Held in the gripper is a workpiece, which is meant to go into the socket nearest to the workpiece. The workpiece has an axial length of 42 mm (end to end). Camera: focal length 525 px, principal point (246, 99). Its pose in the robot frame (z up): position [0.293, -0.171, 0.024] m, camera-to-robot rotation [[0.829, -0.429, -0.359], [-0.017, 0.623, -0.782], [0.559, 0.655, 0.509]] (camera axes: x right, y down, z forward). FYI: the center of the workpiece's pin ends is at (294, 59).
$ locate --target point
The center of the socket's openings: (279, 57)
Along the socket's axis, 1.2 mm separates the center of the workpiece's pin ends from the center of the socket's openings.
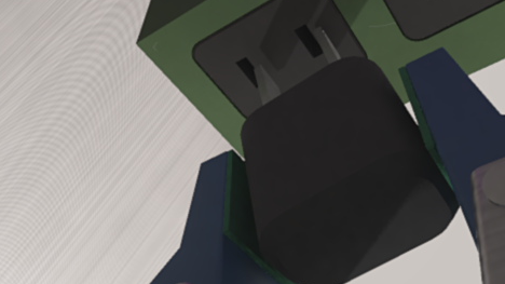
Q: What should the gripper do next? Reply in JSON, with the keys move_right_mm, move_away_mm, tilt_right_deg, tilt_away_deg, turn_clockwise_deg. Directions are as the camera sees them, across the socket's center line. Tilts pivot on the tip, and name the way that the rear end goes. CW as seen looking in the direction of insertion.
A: {"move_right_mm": -2.8, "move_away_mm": 0.2, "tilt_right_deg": -8, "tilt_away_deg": 4, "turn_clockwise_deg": 0}

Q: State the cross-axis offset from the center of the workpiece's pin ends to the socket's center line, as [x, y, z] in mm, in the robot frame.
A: [-2.5, 0.0, -1.1]

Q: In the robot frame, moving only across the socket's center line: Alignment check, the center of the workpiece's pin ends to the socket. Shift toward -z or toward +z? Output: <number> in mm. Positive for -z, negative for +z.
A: +1.1

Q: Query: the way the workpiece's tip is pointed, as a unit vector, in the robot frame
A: [-0.15, -0.99, -0.01]

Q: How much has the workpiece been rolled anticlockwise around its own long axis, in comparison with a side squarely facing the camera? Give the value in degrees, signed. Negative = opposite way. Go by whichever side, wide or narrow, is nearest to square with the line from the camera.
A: +13

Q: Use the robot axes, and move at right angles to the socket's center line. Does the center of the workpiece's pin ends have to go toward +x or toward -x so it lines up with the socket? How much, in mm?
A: 2.5 mm -x
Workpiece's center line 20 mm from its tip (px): (320, 123)
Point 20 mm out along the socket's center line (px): (284, 129)
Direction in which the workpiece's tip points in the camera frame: [-0.11, -0.55, 0.83]
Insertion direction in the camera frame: [0.02, -0.62, 0.78]
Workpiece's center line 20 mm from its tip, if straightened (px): (302, 132)
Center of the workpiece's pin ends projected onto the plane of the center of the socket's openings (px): (294, 55)
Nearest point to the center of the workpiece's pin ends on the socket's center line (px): (280, 61)
